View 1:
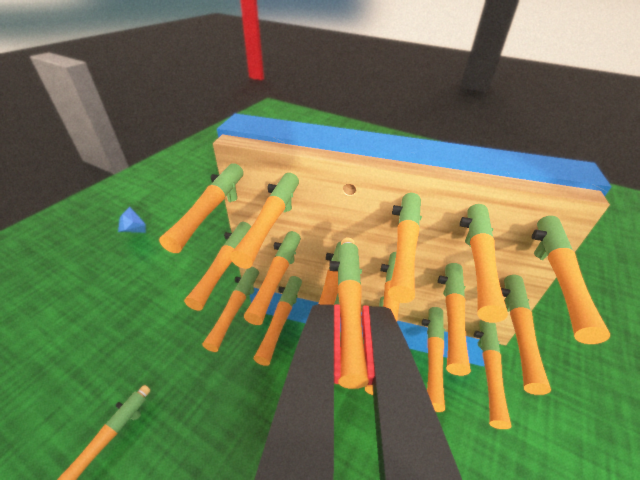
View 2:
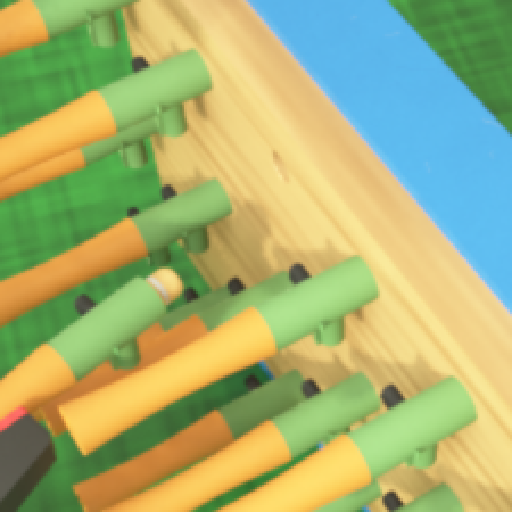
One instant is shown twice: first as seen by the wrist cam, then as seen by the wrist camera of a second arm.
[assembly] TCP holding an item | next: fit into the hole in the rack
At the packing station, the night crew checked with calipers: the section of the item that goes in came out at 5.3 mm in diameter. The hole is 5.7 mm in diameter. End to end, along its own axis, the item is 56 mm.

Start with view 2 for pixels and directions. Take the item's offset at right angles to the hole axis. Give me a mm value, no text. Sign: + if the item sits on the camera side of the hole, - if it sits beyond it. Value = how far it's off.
-3.6

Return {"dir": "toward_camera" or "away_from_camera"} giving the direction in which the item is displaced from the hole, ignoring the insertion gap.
{"dir": "away_from_camera"}

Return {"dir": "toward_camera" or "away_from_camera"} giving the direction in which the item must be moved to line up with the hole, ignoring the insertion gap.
{"dir": "toward_camera"}

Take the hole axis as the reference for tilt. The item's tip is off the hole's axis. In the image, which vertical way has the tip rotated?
Up

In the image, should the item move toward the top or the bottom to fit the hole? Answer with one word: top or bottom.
top

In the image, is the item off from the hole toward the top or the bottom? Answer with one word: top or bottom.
bottom

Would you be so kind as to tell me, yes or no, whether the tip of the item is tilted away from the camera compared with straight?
Yes
